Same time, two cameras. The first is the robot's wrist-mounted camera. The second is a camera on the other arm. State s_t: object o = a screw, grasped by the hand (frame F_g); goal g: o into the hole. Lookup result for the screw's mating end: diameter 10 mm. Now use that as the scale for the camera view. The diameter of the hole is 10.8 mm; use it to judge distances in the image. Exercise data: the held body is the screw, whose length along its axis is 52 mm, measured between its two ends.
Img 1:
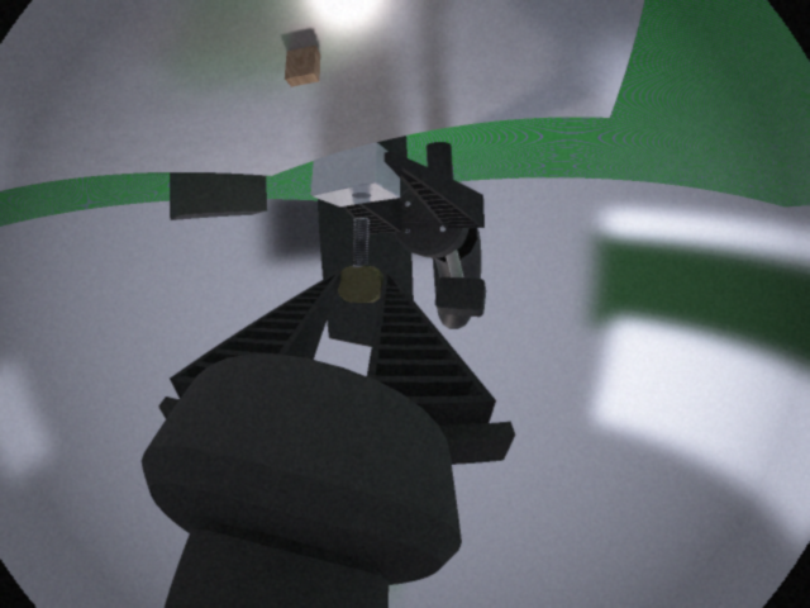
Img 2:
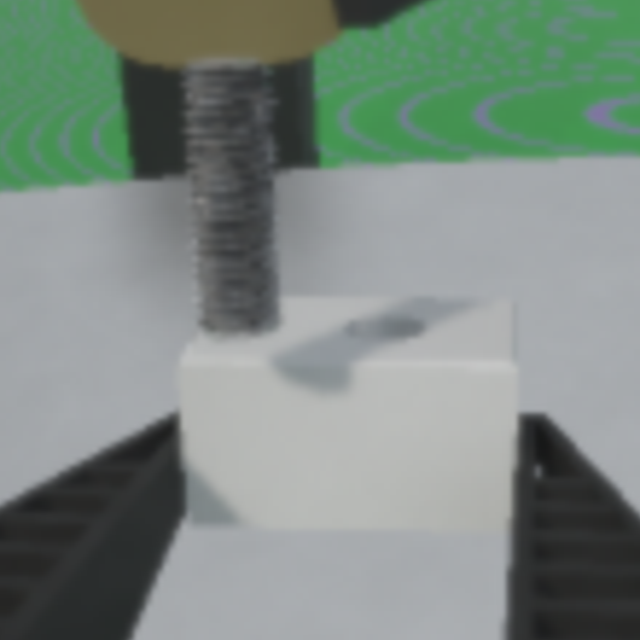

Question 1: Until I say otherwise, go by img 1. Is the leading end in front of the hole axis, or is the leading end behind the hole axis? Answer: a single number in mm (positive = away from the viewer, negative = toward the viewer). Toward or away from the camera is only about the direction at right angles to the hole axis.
27.3

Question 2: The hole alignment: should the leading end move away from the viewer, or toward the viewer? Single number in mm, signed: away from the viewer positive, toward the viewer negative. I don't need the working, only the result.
-27.3

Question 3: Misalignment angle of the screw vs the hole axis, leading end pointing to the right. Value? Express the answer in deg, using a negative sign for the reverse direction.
0.4

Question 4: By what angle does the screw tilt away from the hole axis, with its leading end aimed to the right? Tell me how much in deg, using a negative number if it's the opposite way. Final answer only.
0.4

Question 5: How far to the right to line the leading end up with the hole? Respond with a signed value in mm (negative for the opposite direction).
-0.5

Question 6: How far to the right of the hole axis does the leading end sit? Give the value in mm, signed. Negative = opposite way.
0.5
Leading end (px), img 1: [361, 219]
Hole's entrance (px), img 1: [361, 195]
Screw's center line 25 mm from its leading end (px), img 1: [360, 258]
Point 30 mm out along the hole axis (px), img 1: [360, 249]
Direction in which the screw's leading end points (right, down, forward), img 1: [0.02, -1.00, -0.06]
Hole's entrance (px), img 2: [384, 328]
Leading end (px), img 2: [239, 327]
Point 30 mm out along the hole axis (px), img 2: [385, 94]
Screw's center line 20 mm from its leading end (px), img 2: [230, 149]
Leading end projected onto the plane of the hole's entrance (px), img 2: [241, 389]
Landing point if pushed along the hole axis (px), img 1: [361, 208]
